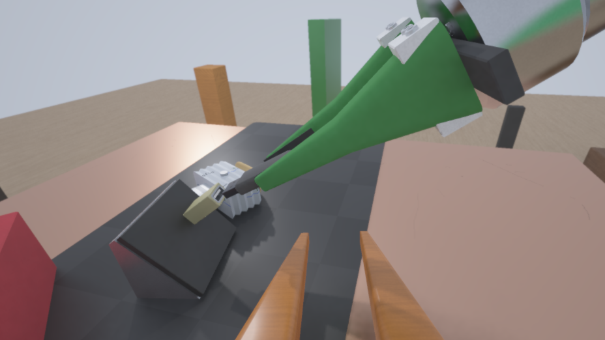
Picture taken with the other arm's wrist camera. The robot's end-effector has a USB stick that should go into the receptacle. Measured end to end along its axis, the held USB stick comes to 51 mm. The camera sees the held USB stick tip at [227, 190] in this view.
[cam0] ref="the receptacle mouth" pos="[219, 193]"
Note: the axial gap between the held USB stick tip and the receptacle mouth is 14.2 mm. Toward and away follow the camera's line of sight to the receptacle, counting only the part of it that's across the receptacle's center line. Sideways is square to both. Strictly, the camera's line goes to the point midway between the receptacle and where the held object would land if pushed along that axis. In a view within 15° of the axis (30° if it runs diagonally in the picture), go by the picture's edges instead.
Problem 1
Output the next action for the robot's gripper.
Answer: Tilt the USB stick's tail end 9 deg toward the top of the picture, pivoting on its tip. Move the USB stick 0.0018 m toward the top of the picture and 0.0098 m to the far side. Then push it straight in.
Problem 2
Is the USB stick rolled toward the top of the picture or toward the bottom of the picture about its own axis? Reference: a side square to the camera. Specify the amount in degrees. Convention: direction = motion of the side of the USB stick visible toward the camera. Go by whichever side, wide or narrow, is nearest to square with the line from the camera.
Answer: down, 19 deg
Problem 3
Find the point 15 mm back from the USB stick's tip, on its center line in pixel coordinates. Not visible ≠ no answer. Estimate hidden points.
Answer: [246, 181]
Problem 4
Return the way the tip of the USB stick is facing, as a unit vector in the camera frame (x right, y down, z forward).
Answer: [-0.87, 0.38, 0.31]
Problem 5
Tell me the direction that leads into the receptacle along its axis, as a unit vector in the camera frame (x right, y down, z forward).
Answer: [-0.79, 0.52, 0.32]
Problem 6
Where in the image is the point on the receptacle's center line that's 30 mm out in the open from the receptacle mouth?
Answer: [250, 169]
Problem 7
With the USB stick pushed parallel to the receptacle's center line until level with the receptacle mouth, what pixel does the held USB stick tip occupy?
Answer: [212, 202]
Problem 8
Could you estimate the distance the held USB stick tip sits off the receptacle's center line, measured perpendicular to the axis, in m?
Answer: 0.0100 m
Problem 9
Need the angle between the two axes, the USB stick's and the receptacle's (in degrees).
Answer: 9 deg
